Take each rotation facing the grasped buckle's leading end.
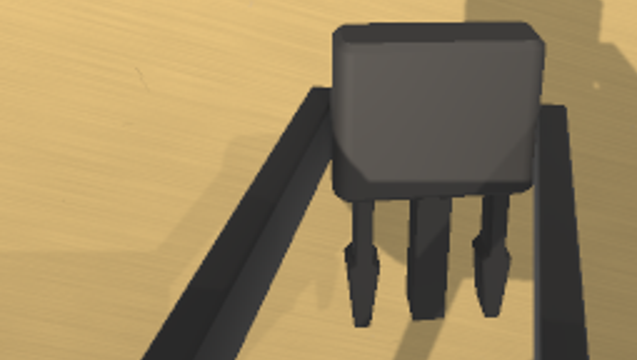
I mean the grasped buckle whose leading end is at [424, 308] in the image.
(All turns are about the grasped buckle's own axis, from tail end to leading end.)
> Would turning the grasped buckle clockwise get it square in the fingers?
no
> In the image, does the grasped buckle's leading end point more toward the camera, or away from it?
away
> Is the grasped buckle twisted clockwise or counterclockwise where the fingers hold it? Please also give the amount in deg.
clockwise, 16°
